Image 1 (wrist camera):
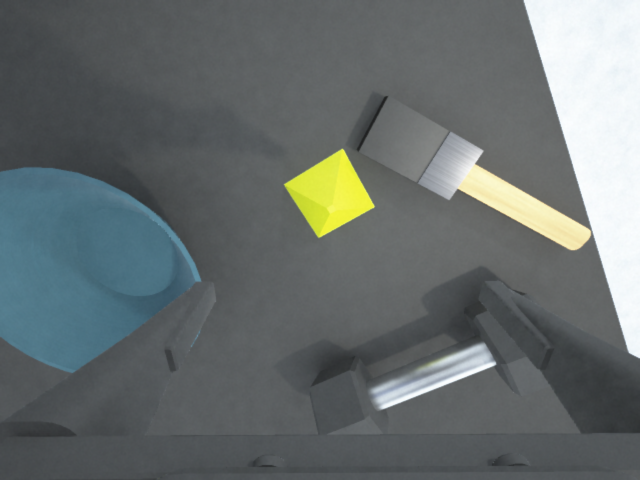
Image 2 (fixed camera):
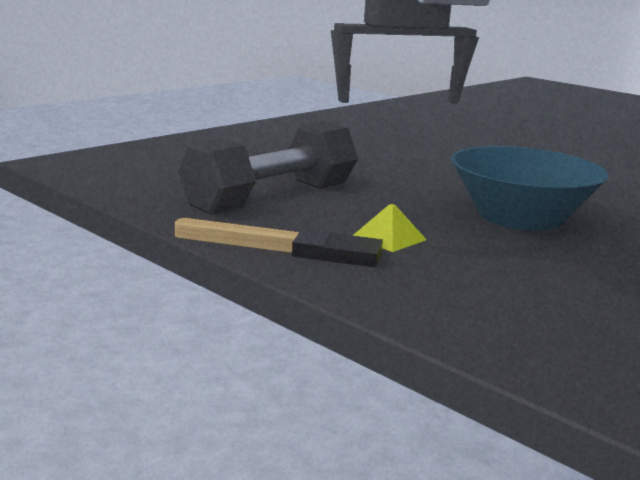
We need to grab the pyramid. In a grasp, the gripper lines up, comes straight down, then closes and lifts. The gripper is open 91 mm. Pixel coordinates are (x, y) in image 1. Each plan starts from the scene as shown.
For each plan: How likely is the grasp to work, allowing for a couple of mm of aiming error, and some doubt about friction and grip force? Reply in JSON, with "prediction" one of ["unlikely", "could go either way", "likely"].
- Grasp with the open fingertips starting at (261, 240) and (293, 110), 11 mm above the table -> {"prediction": "unlikely"}
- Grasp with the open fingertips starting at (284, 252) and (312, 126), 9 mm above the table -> {"prediction": "unlikely"}
